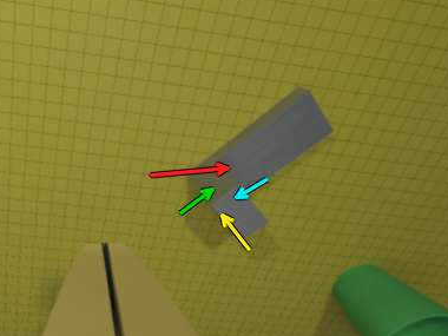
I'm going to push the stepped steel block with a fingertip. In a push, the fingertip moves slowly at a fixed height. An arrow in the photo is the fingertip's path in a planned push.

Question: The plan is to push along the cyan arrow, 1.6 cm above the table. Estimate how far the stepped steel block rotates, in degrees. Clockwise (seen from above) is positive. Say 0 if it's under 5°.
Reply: 24
